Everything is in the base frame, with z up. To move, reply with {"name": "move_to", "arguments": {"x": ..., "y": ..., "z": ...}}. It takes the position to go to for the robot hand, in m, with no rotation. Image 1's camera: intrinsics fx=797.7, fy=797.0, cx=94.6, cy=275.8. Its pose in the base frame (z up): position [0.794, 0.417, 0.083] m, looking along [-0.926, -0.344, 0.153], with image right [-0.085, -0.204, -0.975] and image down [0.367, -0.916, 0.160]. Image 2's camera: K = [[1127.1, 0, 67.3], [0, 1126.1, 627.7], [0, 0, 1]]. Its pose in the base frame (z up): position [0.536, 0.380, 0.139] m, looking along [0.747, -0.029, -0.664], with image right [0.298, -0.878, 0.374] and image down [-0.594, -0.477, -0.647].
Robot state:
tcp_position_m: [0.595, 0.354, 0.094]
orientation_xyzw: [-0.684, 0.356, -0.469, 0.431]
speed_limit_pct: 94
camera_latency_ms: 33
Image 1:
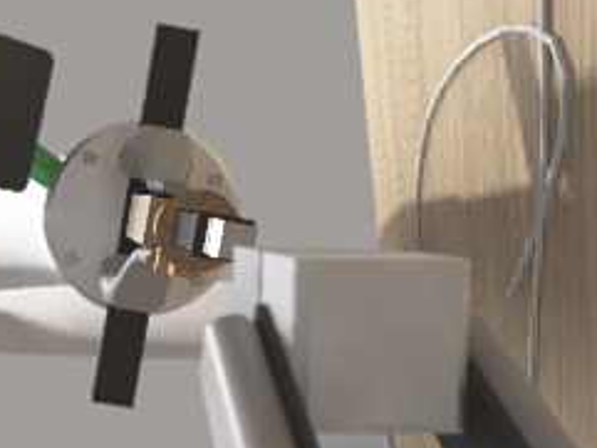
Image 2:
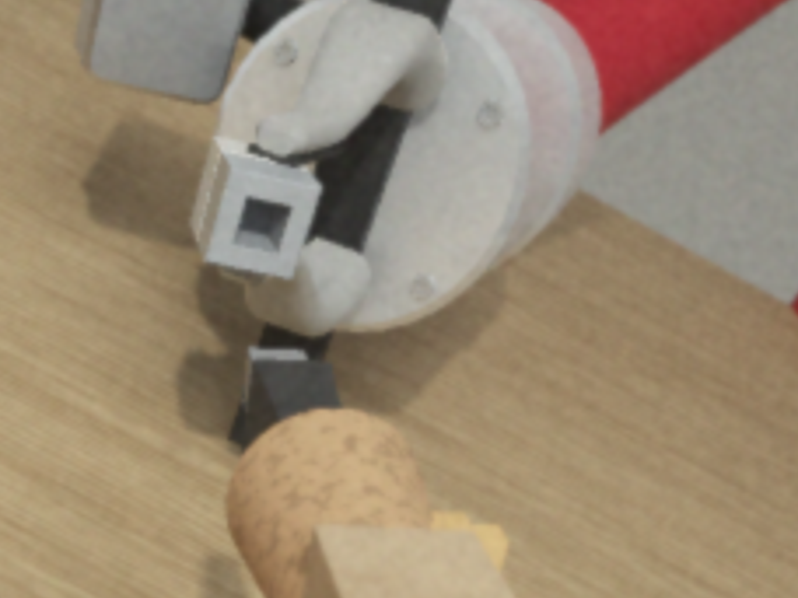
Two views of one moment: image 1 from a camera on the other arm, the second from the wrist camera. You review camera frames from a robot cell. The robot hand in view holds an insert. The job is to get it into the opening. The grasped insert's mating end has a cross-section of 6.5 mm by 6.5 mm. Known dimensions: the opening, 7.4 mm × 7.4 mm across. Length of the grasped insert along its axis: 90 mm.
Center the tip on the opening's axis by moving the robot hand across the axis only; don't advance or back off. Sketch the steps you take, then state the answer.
Now at [0.595, 0.354, 0.094]
Move by [0.002, -0.004, 0.005]
x: 0.595 + 0.002 = 0.597
y: 0.354 - 0.004 = 0.350
z: 0.094 + 0.005 = 0.099
Answer: {"name": "move_to", "arguments": {"x": 0.597, "y": 0.350, "z": 0.099}}

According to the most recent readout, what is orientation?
[-0.684, 0.356, -0.469, 0.431]

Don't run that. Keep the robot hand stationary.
{"name": "move_to", "arguments": {"x": 0.595, "y": 0.354, "z": 0.094}}
